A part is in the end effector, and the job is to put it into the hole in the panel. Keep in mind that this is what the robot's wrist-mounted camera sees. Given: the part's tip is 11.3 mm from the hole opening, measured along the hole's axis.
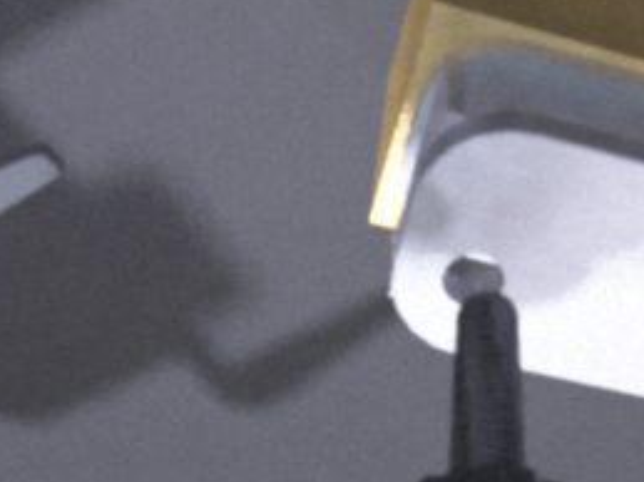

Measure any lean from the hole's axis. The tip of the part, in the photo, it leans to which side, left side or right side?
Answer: right
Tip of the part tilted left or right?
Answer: Right
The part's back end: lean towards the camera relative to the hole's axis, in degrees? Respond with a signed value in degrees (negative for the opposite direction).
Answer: 2
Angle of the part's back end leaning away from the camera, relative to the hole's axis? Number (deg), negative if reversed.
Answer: -2
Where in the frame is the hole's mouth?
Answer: (472, 281)
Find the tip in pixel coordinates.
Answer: (487, 315)
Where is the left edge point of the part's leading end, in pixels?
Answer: (456, 316)
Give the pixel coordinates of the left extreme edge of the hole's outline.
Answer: (440, 282)
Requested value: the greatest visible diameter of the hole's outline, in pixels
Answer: 64
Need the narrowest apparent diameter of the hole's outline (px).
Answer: 52
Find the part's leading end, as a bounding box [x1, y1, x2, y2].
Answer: [456, 289, 518, 341]
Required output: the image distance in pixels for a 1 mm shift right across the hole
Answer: 6.1
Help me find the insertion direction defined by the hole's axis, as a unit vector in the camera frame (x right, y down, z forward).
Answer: [-0.03, -0.51, 0.86]
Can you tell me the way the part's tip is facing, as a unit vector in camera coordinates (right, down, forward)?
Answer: [0.00, -0.48, 0.88]
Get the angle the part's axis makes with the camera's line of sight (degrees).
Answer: 34
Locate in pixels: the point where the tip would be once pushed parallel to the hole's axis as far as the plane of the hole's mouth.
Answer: (485, 275)
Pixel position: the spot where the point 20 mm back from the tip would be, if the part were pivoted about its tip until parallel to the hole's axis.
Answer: (491, 401)
